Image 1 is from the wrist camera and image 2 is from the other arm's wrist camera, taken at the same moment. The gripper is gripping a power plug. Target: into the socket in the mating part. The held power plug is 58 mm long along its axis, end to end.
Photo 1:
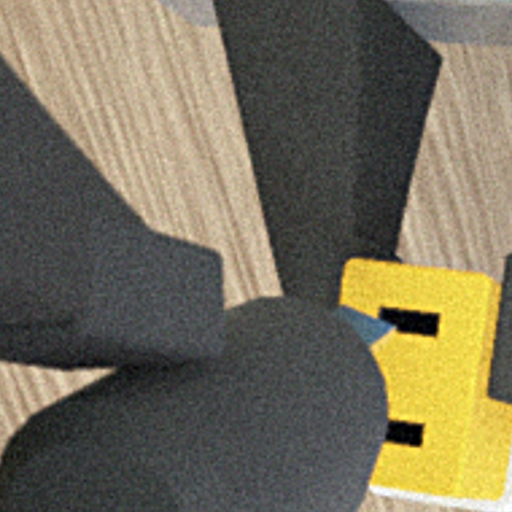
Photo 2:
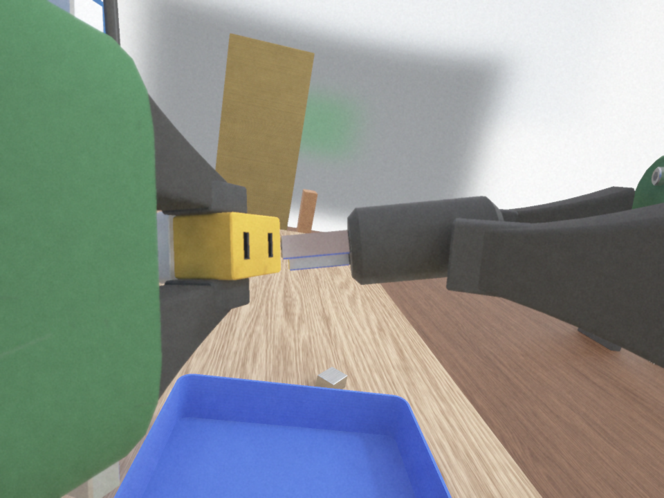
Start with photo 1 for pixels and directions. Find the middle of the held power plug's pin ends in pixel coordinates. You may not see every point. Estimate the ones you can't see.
x=351, y=372
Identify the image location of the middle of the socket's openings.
x=400, y=376
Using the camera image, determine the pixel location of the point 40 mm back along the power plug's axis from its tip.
x=195, y=495
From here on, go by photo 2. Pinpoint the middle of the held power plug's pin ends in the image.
x=284, y=254
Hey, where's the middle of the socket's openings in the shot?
x=259, y=245
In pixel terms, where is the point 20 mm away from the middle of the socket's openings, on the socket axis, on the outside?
x=321, y=243
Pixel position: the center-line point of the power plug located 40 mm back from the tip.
x=424, y=241
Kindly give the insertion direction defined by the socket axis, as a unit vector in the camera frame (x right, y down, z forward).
[-0.93, 0.02, 0.37]
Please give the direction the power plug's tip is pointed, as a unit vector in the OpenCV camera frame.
[-1.00, 0.09, 0.02]
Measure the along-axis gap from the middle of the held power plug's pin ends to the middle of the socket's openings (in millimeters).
8.1 mm
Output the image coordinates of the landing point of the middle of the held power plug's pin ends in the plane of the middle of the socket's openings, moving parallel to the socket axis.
x=260, y=254
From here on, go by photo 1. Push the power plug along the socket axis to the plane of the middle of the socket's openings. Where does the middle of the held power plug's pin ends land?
x=377, y=380
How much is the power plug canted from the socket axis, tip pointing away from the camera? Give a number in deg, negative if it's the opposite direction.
7
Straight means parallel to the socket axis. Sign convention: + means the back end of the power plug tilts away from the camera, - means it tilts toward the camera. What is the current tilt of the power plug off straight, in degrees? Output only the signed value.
-7
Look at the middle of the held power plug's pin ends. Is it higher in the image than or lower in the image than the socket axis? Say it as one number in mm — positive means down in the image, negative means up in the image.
1.2
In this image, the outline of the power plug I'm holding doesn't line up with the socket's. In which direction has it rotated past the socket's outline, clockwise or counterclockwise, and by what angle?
Clockwise, 17°.
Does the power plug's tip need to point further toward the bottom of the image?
Yes
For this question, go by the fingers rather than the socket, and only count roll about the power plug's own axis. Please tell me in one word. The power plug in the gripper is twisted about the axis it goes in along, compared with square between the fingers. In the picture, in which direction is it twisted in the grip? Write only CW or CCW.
CW
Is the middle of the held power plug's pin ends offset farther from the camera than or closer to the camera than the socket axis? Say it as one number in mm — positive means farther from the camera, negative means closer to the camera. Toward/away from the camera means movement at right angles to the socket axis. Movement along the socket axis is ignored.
2.6
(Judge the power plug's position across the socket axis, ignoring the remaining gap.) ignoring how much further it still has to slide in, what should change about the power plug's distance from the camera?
make it closer
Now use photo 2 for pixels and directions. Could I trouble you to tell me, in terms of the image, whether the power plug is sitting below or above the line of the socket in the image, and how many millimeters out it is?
Below, 2.7 mm
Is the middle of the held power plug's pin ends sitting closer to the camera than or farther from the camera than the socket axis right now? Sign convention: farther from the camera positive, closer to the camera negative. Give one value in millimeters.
0.8
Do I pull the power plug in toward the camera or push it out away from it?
Pull it in toward the camera, 0.8 mm.
